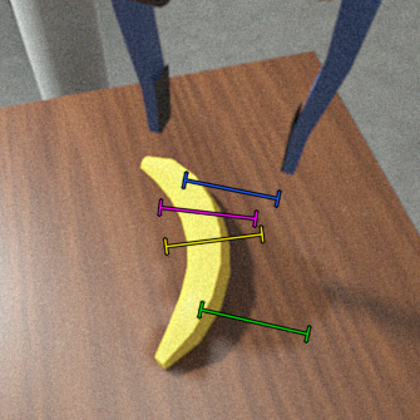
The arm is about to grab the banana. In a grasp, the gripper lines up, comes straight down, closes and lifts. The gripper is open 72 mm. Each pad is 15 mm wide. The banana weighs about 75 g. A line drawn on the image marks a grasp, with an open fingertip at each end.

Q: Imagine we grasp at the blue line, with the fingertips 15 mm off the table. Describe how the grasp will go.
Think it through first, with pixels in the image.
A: Open fingertips: [184, 180] and [277, 198]
Way in: a finger hits the banana at [182, 179].
Answer: A finger hits the banana on the way in.
